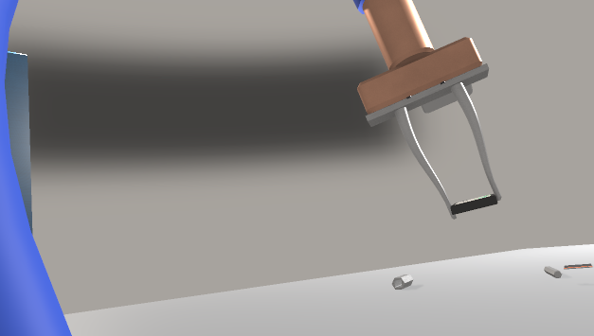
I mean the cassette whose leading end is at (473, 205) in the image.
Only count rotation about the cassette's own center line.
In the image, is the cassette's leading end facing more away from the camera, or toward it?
Toward

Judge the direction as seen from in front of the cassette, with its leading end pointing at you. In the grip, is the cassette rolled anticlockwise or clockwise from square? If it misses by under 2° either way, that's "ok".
Clockwise
